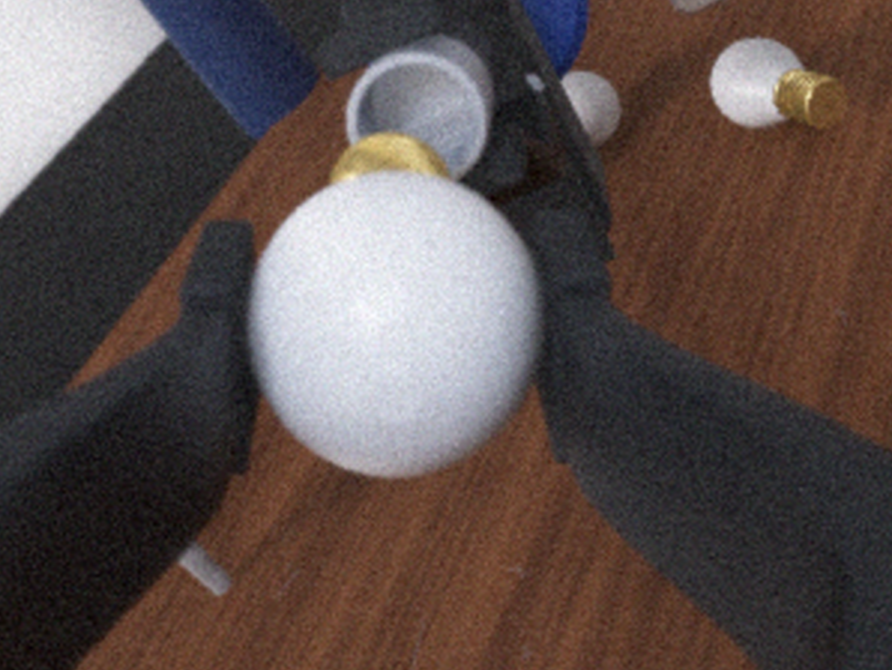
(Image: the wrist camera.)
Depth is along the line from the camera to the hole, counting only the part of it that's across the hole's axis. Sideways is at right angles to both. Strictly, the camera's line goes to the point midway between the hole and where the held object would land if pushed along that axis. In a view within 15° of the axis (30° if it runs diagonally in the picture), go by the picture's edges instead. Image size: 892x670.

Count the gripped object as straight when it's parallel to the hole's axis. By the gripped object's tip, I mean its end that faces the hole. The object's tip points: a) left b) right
a
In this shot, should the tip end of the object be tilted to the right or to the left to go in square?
It should be tilted to the right.
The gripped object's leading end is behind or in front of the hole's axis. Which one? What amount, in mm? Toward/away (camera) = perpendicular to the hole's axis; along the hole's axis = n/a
behind, 5.2 mm
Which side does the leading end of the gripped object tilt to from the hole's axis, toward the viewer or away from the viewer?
toward
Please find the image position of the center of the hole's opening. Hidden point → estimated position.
(416, 122)
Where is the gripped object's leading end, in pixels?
(390, 188)
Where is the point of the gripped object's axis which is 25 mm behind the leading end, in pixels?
(394, 271)
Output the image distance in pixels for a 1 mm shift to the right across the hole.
6.7
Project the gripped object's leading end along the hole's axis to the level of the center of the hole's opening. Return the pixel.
(405, 155)
